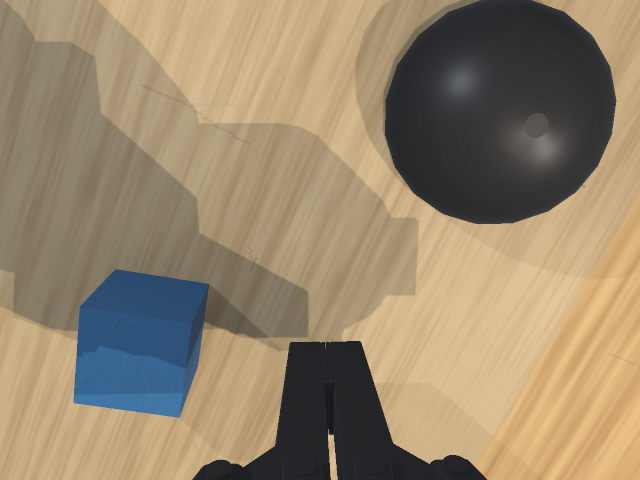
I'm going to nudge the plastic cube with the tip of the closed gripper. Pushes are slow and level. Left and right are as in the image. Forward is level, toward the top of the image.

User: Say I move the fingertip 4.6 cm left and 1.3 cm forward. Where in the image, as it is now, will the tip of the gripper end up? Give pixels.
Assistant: [154, 325]

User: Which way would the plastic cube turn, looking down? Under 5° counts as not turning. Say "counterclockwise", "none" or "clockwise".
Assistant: counterclockwise
